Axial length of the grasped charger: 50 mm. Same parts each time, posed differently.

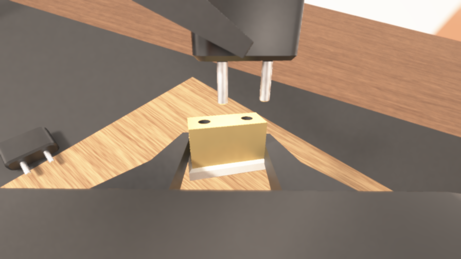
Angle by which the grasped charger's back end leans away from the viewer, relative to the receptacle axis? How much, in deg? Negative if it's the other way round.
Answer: 0
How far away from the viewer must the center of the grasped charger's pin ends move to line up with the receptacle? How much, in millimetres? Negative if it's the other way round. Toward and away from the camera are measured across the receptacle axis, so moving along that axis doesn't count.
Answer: -2.9
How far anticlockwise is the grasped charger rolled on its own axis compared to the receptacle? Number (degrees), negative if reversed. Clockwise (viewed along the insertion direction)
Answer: +1
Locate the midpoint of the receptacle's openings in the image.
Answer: (226, 119)

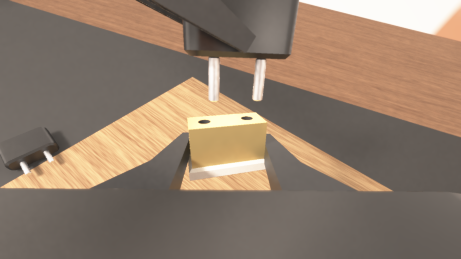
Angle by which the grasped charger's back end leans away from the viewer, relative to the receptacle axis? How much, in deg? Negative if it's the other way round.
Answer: +1
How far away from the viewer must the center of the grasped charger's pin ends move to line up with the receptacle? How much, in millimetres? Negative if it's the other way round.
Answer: -1.4
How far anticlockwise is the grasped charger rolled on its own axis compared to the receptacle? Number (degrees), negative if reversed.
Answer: -1
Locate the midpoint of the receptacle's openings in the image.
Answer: (226, 119)

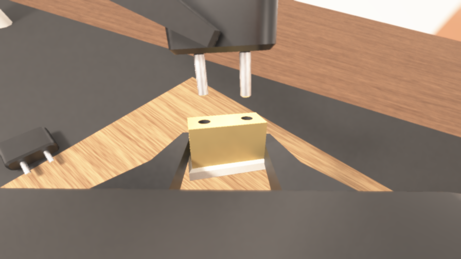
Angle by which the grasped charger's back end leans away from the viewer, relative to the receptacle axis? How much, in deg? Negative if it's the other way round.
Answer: -1
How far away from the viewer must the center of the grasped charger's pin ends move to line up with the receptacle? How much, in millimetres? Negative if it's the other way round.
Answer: -1.9
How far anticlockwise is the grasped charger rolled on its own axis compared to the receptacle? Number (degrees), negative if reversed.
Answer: -32
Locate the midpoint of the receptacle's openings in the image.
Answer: (226, 119)

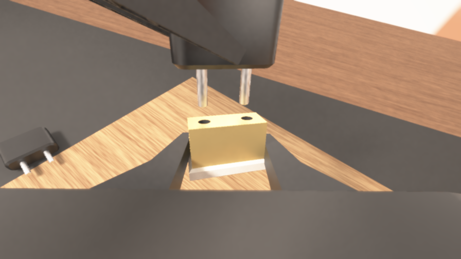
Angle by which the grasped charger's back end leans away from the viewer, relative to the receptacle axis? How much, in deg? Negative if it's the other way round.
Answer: -6
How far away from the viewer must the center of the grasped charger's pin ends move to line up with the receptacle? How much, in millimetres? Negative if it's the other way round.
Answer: -6.1
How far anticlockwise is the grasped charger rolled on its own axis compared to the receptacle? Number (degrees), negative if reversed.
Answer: 0
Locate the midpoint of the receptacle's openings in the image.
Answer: (226, 119)

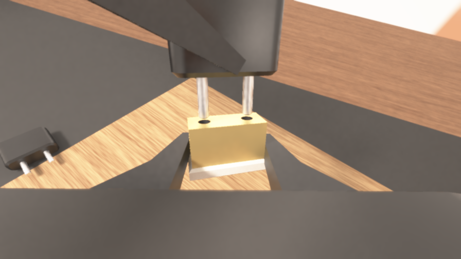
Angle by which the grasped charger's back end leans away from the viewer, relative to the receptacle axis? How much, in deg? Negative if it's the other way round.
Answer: 0
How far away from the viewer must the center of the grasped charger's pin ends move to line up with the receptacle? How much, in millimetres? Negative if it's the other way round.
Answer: 0.0
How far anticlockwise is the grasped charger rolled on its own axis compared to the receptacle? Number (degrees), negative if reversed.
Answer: 0
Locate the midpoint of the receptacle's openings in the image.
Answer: (226, 119)

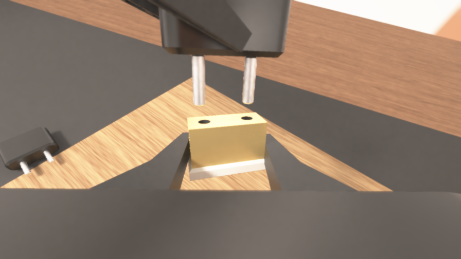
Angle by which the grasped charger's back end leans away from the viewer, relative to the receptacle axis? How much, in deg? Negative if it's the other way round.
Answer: +1
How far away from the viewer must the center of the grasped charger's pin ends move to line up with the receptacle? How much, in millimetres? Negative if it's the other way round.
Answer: +7.0
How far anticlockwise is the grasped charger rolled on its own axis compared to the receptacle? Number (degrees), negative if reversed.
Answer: +3
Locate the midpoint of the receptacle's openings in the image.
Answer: (226, 119)

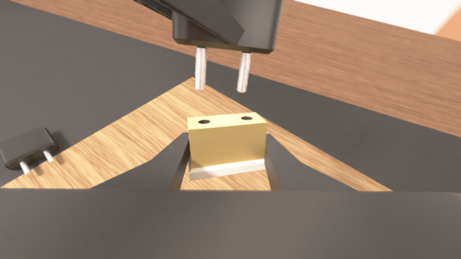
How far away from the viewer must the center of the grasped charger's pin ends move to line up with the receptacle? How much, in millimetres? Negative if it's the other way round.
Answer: -7.5
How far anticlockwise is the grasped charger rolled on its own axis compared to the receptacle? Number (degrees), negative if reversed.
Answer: 0
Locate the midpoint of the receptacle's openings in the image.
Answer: (226, 119)

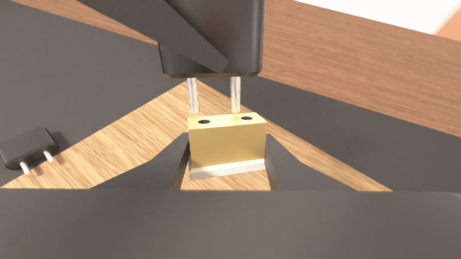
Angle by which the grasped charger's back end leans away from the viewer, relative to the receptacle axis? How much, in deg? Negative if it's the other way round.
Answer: -2
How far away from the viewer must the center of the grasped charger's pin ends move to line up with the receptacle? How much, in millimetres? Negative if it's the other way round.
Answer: -7.6
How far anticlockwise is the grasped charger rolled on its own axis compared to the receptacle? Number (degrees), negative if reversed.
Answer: -12
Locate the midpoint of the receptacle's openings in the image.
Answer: (226, 119)
